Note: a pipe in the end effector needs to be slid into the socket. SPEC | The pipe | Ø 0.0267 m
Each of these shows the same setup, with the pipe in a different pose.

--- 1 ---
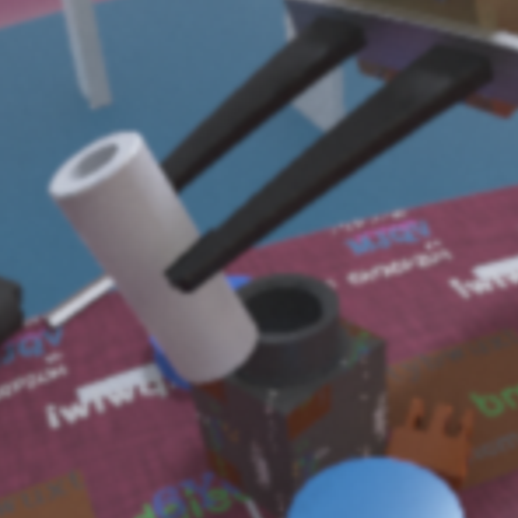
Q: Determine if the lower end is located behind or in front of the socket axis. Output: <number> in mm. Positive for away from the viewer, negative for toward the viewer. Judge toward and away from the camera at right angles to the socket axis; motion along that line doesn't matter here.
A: -25.7

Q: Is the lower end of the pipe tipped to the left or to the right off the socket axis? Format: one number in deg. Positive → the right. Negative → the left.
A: 19

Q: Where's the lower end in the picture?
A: (216, 349)

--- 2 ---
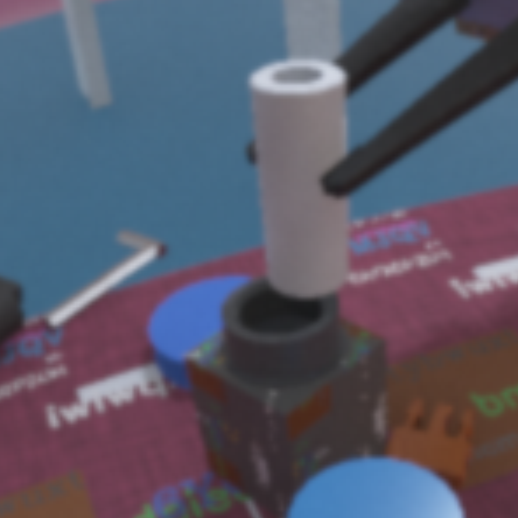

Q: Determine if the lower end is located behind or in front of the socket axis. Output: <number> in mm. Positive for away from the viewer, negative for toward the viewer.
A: 9.2

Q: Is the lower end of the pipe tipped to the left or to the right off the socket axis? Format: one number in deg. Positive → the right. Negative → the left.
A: -1

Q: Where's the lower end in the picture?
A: (308, 273)

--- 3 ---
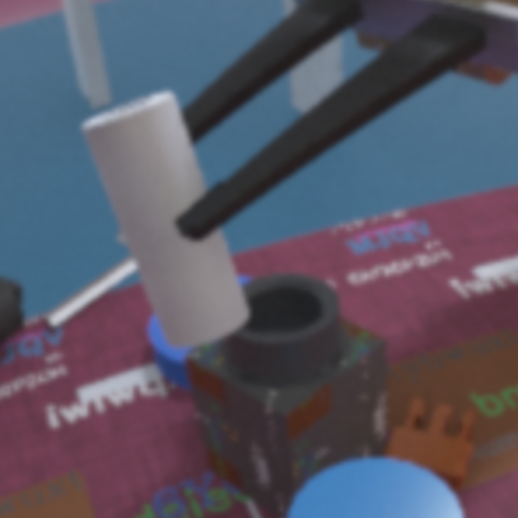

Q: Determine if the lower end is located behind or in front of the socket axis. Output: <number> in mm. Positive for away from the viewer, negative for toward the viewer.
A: -17.6

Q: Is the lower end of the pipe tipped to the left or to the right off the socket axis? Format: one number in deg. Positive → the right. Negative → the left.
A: 10

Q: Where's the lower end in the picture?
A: (207, 326)

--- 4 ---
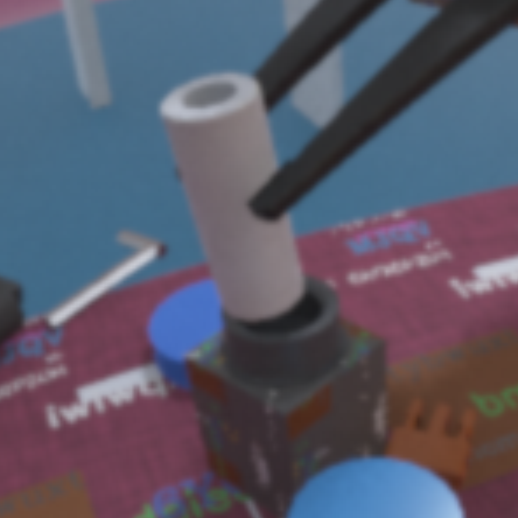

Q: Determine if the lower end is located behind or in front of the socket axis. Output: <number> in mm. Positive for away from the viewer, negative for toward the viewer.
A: -4.6

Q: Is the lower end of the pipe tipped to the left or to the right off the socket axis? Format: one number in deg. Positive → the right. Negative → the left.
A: 6

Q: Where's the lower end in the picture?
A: (261, 291)

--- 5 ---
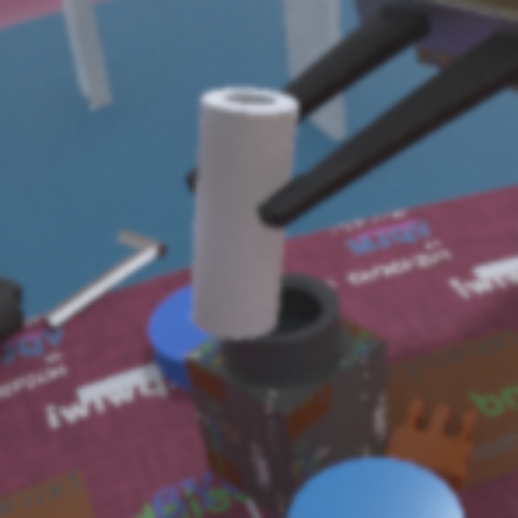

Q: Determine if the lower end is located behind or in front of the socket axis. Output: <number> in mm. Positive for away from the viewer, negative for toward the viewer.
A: -9.5

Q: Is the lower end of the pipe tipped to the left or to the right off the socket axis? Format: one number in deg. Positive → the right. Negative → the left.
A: -11

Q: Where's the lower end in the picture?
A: (234, 317)

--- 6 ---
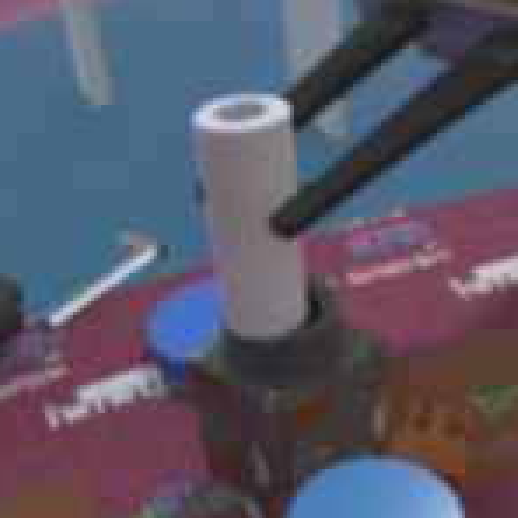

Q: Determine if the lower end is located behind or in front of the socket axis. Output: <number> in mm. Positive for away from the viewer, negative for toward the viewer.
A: -3.5

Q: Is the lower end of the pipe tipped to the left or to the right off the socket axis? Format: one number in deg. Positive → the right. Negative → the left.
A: 0

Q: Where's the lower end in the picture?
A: (265, 313)

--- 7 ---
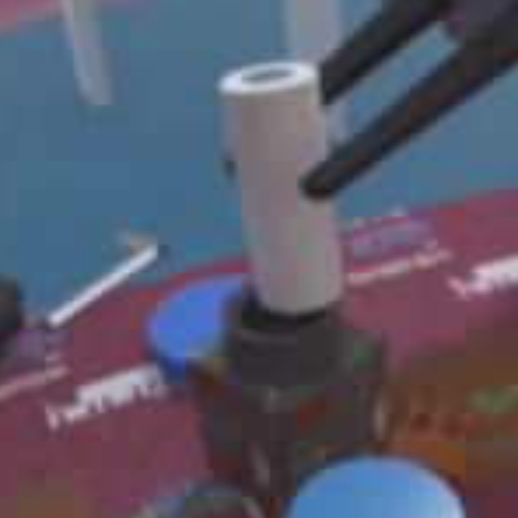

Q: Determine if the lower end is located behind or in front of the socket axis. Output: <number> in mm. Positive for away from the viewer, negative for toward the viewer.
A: -5.9

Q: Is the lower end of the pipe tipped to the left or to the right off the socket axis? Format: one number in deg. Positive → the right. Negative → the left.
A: 3

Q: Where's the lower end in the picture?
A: (301, 289)
